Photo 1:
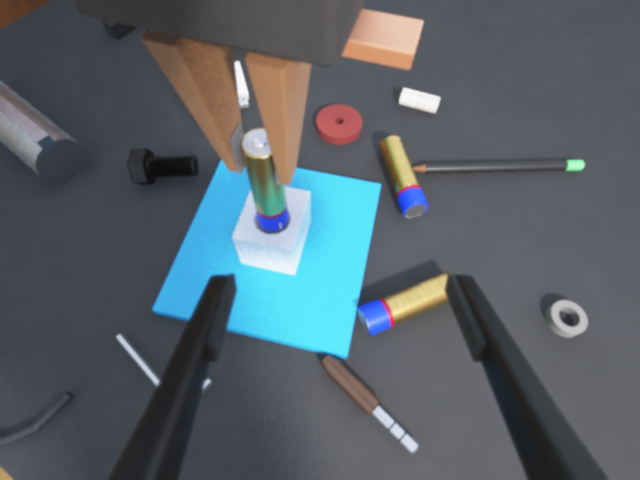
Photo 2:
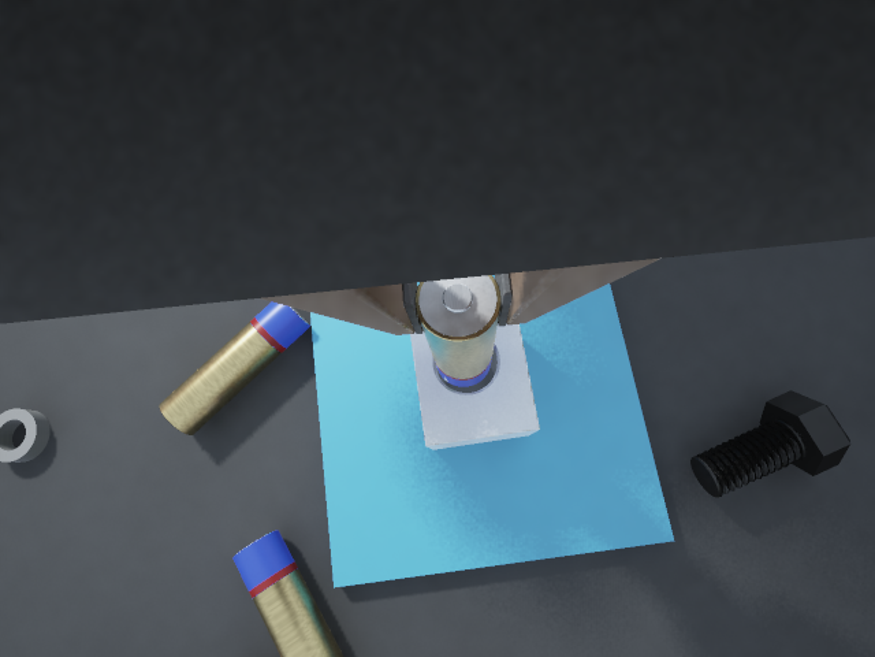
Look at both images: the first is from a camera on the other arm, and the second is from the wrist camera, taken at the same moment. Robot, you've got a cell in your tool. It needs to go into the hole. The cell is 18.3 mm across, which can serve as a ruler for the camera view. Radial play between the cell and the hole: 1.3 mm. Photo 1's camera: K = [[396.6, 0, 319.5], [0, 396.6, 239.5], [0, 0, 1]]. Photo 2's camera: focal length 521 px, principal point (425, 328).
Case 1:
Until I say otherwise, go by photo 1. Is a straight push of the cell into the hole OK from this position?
Yes. It's lined up and straight, so guide it straight in.

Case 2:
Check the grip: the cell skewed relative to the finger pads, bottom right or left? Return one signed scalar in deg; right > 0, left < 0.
0
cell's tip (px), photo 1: (273, 217)
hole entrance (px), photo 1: (272, 218)
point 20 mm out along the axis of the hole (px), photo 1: (269, 199)
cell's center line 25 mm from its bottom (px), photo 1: (269, 193)
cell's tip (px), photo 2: (463, 359)
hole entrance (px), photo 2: (466, 361)
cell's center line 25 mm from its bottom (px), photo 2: (461, 342)
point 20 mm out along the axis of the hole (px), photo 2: (465, 348)
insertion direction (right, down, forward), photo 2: [0.09, 0.25, 0.96]
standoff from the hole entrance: 1.8 mm
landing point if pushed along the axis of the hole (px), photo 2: (463, 360)
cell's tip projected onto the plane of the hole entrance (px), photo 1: (273, 219)
